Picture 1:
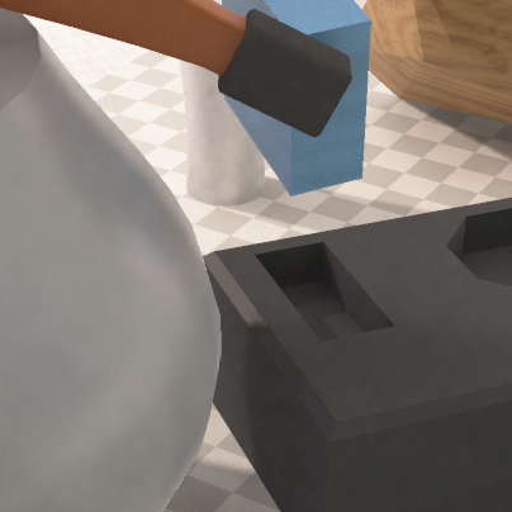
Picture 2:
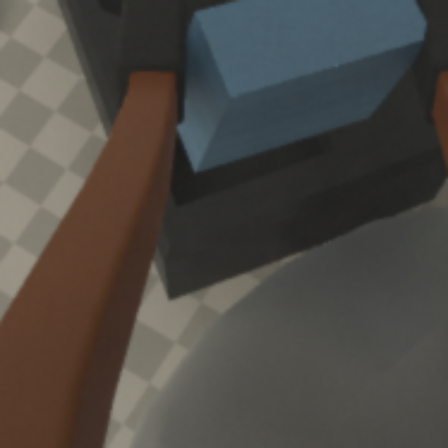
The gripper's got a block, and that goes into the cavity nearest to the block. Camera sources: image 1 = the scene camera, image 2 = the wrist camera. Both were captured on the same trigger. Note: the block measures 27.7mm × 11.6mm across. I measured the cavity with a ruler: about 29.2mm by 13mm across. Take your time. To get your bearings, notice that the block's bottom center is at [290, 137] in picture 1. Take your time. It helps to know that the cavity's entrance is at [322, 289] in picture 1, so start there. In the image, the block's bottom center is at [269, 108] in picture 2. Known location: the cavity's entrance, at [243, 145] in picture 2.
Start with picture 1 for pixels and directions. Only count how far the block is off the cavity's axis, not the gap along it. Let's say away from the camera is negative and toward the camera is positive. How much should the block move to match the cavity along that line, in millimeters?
-3.0 mm

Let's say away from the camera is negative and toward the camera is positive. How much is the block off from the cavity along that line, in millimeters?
+3.0 mm

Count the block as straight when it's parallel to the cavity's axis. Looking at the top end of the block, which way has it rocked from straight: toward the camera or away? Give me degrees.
Toward the camera, 9°

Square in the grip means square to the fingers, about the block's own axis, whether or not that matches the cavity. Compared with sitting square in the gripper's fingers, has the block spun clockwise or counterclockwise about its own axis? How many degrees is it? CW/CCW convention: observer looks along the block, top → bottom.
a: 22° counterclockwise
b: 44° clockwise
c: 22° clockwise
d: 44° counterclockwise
a
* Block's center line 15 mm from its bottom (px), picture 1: [292, 51]
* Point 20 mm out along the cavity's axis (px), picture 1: [327, 180]
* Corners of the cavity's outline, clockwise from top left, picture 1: [254, 254], [323, 241], [395, 326], [320, 341]
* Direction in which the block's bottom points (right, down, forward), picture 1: [0.02, 0.68, 0.73]
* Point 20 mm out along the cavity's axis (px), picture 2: [247, 95]
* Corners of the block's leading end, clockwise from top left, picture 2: [166, 99], [337, 49], [369, 117], [195, 172]
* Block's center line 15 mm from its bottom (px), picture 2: [295, 64]
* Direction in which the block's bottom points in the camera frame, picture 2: [-0.18, 0.45, 0.87]
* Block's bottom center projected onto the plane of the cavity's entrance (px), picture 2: [259, 178]
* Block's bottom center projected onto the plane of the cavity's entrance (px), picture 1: [285, 297]
